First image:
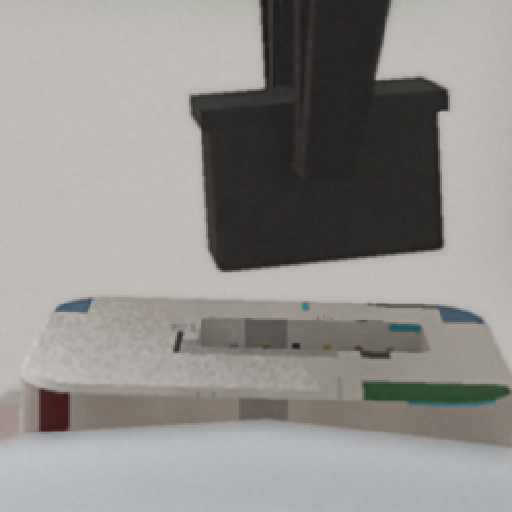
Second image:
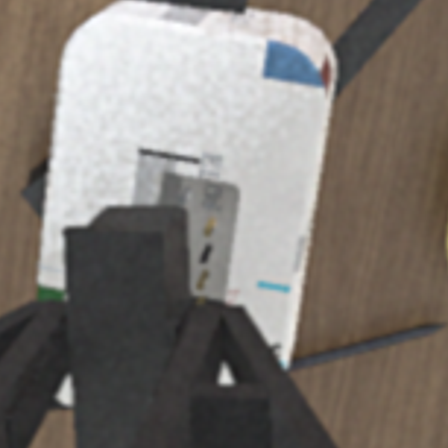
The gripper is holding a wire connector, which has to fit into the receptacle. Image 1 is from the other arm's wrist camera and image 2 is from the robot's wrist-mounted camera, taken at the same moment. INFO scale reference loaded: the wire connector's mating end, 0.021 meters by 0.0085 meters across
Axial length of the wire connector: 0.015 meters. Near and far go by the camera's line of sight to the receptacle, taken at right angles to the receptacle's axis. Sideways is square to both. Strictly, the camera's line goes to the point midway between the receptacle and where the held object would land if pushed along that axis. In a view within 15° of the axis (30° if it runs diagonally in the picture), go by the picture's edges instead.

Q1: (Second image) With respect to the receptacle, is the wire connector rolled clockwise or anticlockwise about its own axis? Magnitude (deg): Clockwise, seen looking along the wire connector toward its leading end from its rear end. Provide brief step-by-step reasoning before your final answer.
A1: Across its leading end, its midline runs from [107, 308] to [192, 310]
Matched to the receptacle, that would run from [107, 301] to [191, 317]
So it's rolled about 10° anticlockwise
=> 10° anticlockwise

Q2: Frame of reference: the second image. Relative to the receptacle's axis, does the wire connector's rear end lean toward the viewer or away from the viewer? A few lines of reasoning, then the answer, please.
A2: Leading end at [149, 309]
10 mm back along its center line: [129, 338]
If it were straight, that would be at [129, 347]
The difference has a component of 7.1 px toward the viewer
At about 9.84 px/mm, that's 7.1 / 9.84 = 0.7 mm
Its rear end leans asin(0.7 / 10) = 4° that way, so its leading end points away from the viewer
=> Toward

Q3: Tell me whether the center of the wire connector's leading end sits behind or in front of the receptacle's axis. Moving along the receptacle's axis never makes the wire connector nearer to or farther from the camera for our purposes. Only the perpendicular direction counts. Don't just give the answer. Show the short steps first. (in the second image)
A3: The second image: leading end at [149, 309], receptacle at [185, 276]
The first image: leading end at [324, 250], receptacle at [312, 334]
Let g be the gap along the axis, d the offset away from the second image's camera, and s the offset to the right in the second image
s ≈ -1.7 mm
In the second image it looks 4.5 mm out along the axis: 0.37 g + 0.93 d + 0.01 s = 4.5
In the first image it looks 7.7 mm out along the axis: 0.95 g - 0.09 d + 0.29 s = 7.7
Solving: g = 8.8 mm, d = 1.4 mm
=> Behind

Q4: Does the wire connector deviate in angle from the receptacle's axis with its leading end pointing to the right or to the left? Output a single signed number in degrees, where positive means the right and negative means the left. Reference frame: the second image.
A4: 2
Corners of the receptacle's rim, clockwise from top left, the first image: [201, 317], [421, 323], [431, 353], [195, 346]
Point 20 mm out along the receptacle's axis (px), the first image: [318, 126]
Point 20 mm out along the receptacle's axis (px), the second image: [149, 348]
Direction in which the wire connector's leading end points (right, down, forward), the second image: [0.00, -0.12, 0.99]
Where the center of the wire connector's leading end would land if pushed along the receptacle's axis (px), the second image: [165, 280]
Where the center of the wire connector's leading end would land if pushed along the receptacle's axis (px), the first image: [321, 341]

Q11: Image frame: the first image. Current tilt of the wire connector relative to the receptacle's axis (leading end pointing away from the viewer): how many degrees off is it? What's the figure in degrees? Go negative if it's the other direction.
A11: 1
